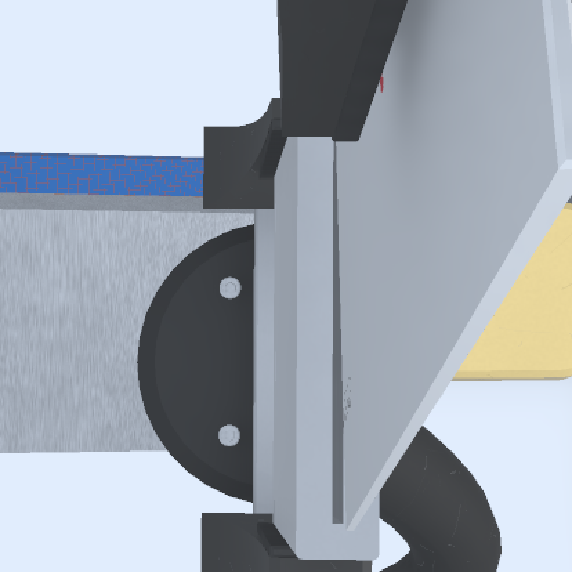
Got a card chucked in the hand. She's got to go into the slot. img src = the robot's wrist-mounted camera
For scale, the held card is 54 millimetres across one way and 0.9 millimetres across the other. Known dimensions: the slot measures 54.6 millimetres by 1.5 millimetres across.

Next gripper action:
Swing the card's back end 4 degrees right and 14 degrees down in the image, pivoting on its leading end. Move the card 1.4 mm right. Then guide it straight in.

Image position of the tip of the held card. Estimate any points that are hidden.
(344, 315)

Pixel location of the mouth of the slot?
(338, 329)

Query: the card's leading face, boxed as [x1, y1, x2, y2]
[335, 134, 353, 518]

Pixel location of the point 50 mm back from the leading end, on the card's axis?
(393, 82)

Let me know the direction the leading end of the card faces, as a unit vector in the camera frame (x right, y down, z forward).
[0.11, 0.27, 0.96]

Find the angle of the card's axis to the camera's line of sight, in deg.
21 degrees

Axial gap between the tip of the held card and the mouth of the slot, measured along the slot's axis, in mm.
Can't tell exactly from nearly end-on: about 8 to 22 mm. A side view would help.

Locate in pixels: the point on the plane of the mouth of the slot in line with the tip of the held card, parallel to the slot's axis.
(327, 326)

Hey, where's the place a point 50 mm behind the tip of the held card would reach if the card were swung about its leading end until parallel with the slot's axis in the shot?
(453, 243)
